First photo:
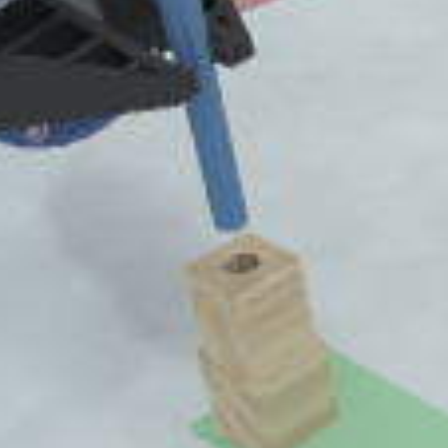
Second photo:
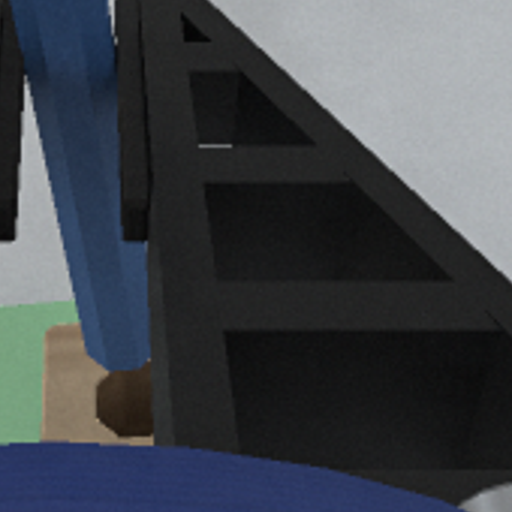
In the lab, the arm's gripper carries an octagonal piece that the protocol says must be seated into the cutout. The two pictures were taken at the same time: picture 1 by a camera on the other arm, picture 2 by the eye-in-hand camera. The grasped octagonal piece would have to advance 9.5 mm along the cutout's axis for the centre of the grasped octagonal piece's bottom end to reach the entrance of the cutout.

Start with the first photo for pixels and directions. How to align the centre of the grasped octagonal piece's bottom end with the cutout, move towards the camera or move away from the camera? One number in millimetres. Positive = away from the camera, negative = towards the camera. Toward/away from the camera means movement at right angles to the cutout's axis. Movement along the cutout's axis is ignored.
0
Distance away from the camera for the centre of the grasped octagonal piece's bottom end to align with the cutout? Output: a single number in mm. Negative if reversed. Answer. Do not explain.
0
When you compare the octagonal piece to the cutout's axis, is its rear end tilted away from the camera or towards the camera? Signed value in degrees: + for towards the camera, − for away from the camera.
0
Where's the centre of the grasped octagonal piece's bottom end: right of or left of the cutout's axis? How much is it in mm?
0 mm
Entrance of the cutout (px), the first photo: [241, 262]
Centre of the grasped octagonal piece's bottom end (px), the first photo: [232, 223]
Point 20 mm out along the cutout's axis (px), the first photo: [221, 179]
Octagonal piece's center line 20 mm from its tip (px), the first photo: [211, 136]
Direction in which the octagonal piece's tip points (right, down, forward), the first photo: [0.12, 0.73, 0.67]
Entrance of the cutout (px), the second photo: [136, 397]
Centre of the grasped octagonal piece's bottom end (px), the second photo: [123, 339]
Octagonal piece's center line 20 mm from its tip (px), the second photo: [96, 193]
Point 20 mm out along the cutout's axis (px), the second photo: [110, 265]
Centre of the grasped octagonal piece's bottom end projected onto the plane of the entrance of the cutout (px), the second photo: [134, 398]
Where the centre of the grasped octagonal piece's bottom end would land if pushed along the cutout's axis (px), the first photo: [241, 262]
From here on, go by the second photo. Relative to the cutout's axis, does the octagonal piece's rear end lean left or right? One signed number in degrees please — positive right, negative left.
0
